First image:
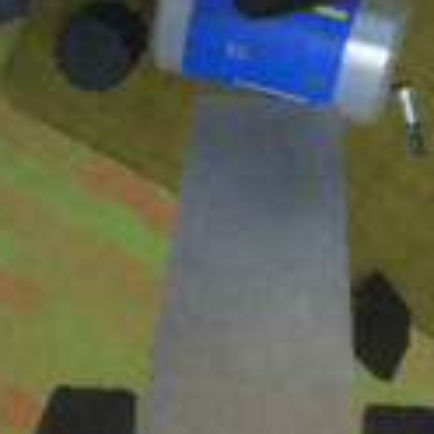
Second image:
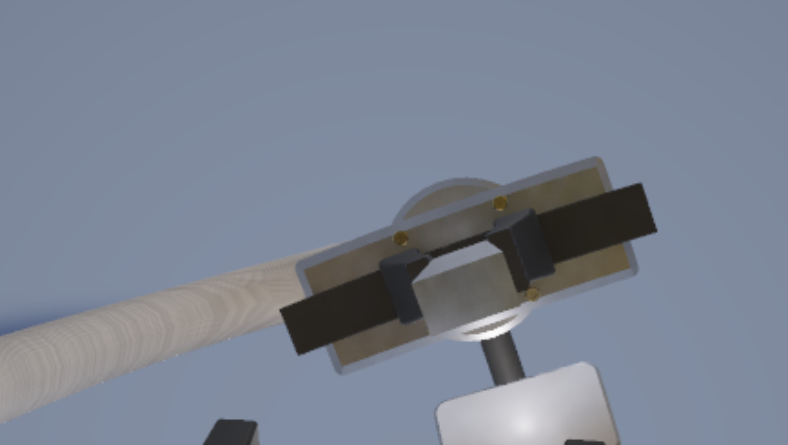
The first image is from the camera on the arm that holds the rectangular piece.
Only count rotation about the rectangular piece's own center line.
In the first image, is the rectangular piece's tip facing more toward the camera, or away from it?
away
